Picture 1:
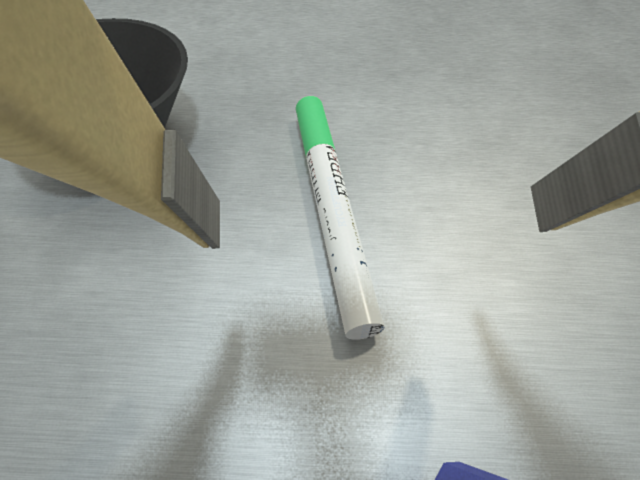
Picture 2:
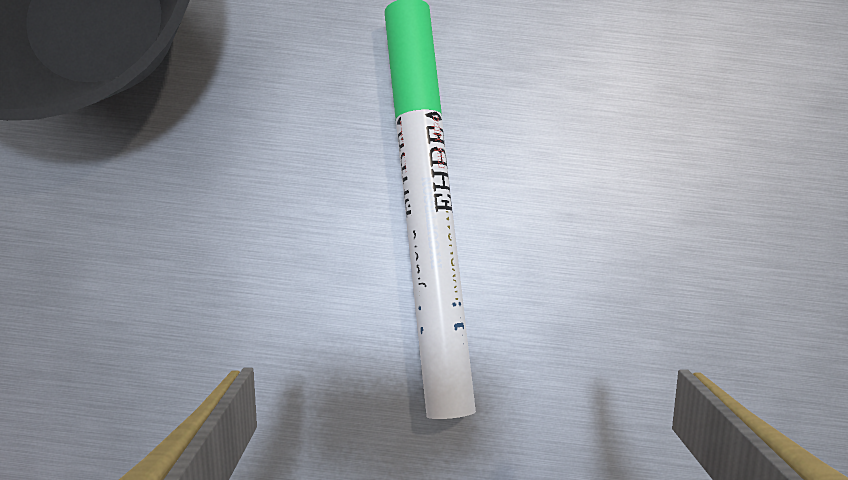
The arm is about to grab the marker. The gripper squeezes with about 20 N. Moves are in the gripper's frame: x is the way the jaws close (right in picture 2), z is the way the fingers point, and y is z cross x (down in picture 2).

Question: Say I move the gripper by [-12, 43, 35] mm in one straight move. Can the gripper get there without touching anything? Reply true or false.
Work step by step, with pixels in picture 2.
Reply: Path of the gripper's tip: [465, 398] to [413, 474]
Height above the table: 67 mm to 19 mm
Nothing is in the way.
Answer: true
